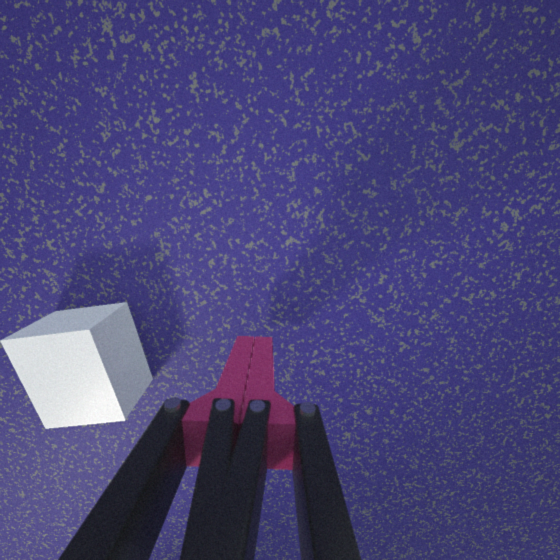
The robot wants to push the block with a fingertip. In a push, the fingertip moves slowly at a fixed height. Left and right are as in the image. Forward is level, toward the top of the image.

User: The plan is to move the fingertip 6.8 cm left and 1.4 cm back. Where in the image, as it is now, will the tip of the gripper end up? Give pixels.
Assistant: [115, 377]

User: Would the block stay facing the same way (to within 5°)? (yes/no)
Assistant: no

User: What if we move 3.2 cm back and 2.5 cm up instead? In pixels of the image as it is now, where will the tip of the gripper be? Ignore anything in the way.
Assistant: [252, 453]

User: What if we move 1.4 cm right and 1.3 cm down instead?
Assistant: [284, 338]

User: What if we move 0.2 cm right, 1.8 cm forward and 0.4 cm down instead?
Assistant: [258, 314]

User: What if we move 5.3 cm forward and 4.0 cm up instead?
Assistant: [235, 266]

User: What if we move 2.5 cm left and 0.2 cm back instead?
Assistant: [202, 357]
